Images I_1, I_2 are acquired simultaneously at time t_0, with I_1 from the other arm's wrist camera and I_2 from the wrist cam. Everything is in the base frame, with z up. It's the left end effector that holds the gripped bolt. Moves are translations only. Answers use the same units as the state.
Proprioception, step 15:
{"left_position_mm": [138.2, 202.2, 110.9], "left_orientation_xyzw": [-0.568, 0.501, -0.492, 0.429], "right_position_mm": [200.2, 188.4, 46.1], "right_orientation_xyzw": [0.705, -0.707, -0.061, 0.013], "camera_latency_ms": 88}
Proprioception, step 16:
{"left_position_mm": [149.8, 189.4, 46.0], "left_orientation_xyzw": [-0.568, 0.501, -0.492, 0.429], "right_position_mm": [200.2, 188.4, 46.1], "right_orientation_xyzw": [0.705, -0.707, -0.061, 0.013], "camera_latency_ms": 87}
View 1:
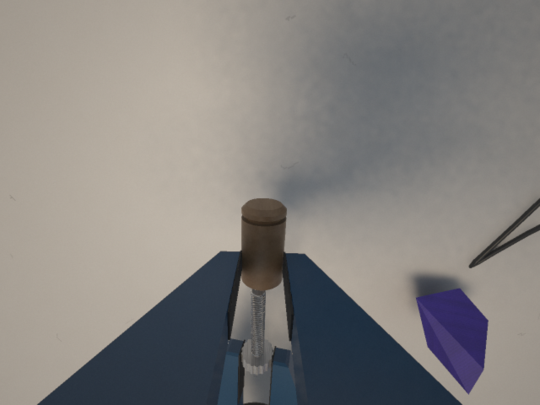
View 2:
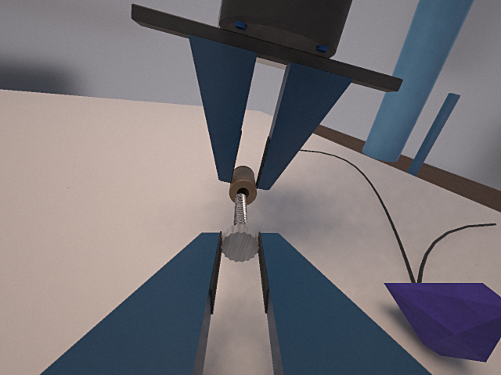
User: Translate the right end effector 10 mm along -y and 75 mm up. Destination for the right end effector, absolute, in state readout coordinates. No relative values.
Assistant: [200.2, 178.4, 121.1]
